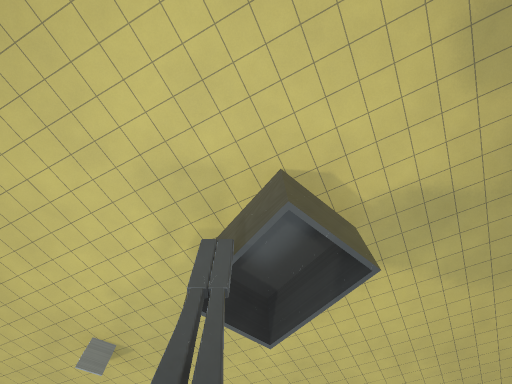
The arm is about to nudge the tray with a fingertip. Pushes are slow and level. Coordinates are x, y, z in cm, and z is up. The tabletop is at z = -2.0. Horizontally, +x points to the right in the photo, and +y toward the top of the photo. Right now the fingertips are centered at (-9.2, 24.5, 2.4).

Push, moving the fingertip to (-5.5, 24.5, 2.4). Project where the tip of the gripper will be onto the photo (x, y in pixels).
(275, 243)

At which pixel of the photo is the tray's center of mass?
(274, 259)

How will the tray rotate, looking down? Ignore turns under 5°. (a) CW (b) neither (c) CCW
a

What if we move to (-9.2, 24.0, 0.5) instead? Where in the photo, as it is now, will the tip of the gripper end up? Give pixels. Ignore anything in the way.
(221, 232)
